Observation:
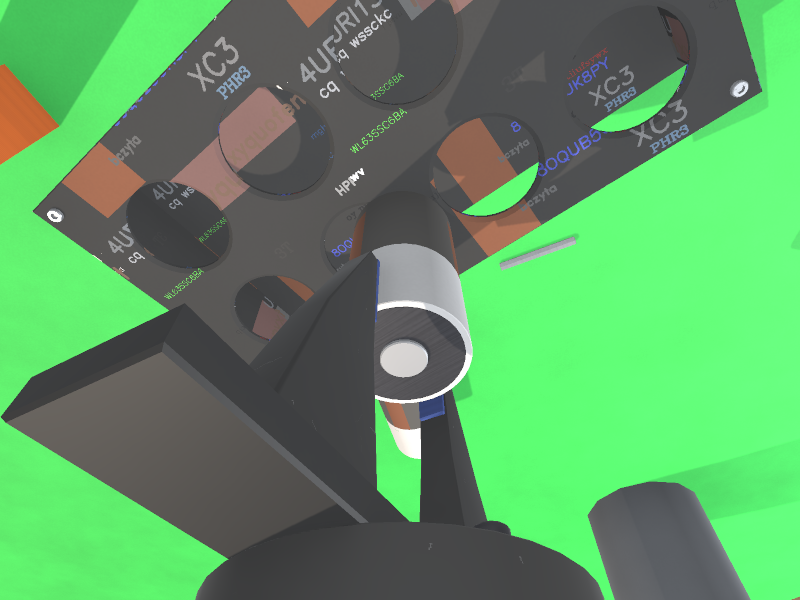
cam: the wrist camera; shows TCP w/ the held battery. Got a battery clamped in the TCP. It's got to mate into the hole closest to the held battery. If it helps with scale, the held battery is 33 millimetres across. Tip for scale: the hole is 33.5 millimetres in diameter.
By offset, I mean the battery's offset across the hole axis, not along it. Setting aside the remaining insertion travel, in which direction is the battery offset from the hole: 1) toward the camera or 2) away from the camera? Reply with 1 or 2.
1
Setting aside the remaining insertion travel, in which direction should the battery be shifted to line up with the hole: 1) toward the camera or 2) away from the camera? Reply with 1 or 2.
2
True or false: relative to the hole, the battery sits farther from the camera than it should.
False
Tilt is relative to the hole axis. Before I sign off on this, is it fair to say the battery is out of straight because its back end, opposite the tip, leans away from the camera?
No
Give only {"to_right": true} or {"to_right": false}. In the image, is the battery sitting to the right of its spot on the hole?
{"to_right": true}
